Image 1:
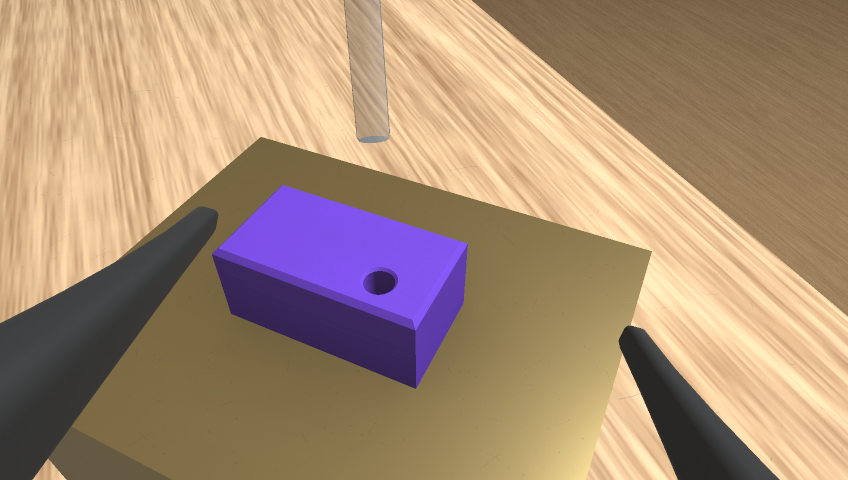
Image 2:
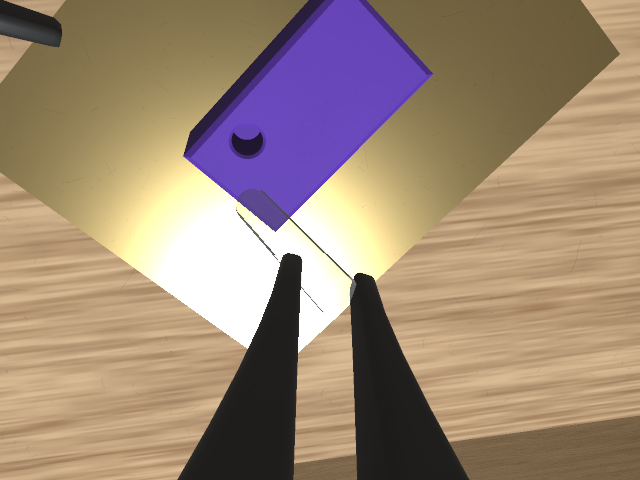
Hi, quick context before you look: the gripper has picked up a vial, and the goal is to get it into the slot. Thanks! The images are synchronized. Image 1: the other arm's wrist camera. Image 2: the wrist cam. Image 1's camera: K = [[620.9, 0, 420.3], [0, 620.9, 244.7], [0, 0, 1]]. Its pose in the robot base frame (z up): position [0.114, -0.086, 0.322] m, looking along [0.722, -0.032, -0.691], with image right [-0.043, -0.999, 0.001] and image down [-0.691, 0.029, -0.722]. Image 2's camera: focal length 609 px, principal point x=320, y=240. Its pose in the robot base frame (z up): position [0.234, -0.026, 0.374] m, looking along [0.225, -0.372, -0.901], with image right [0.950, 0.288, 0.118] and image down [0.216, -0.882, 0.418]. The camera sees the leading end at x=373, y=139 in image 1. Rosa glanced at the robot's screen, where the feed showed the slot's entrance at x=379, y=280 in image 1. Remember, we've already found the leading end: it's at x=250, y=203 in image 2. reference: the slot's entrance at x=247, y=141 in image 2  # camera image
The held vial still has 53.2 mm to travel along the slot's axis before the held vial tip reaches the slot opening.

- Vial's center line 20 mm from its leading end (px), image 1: x=367, y=59
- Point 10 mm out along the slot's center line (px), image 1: x=377, y=258
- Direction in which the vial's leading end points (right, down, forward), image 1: [0.05, 0.92, 0.40]
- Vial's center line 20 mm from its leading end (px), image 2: x=283, y=237
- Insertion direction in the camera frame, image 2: [-0.12, -0.42, 0.90]
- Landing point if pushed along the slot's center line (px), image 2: x=248, y=144
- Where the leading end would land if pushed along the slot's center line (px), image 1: x=382, y=279
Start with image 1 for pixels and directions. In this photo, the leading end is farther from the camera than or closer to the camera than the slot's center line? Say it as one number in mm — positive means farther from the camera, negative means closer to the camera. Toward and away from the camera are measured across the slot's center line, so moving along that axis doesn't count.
1
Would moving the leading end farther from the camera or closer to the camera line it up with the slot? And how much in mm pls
1 mm closer
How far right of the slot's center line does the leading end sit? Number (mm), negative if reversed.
1
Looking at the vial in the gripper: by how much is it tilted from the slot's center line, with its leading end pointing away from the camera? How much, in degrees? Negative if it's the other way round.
-21
